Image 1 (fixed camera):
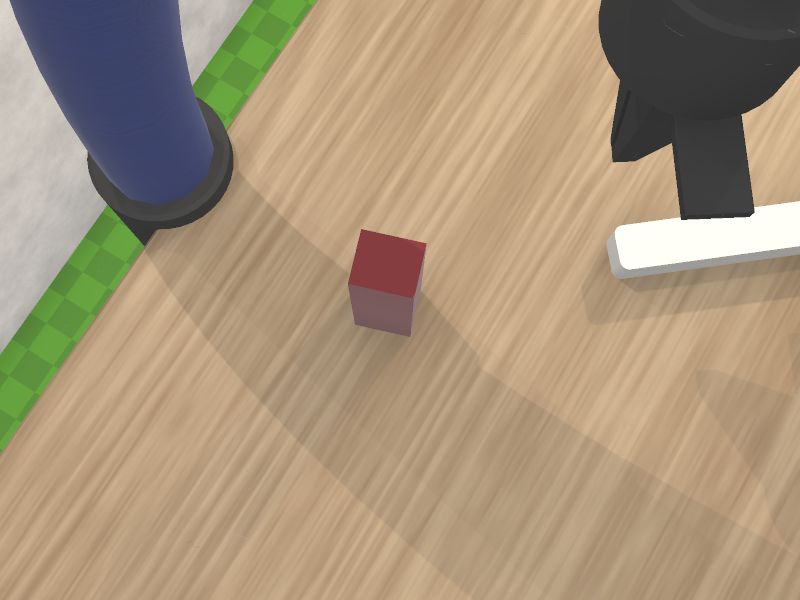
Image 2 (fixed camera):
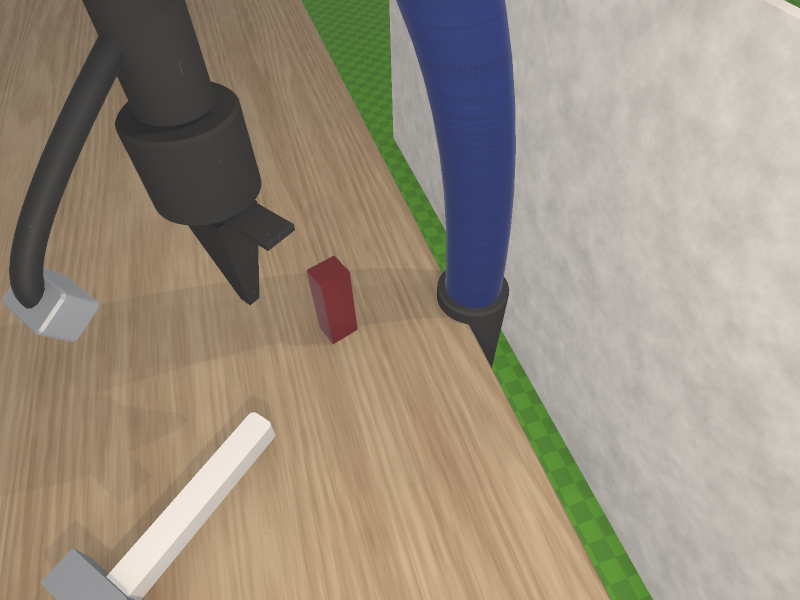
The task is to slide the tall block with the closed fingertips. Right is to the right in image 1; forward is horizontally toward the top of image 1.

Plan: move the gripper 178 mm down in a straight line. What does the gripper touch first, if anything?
Nothing
